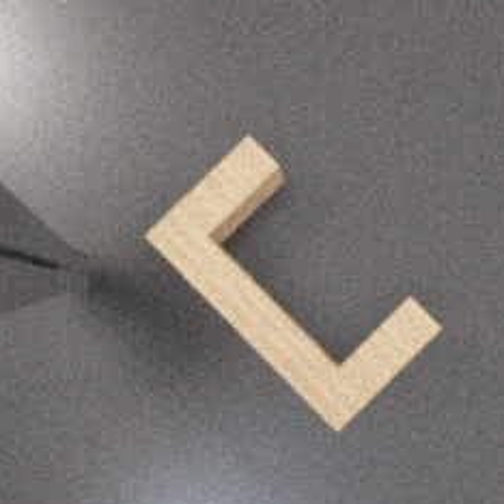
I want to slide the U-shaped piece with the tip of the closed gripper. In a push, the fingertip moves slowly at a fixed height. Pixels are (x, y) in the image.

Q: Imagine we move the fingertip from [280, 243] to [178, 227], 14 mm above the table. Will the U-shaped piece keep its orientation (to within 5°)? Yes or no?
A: No
